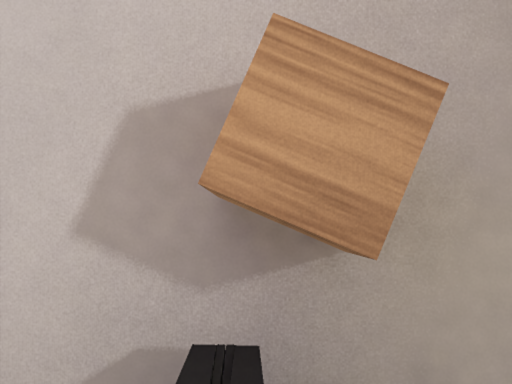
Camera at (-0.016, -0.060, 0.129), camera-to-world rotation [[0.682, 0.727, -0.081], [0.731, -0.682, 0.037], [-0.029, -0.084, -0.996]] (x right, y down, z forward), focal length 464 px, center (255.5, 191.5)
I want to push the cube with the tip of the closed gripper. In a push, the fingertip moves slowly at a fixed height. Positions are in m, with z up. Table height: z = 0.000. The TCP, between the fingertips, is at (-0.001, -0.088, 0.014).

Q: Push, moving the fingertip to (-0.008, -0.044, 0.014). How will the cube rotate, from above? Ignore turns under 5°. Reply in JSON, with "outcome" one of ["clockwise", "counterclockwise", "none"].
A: {"outcome": "counterclockwise"}

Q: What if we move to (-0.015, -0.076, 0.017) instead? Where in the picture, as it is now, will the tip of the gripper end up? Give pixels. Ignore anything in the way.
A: (223, 277)
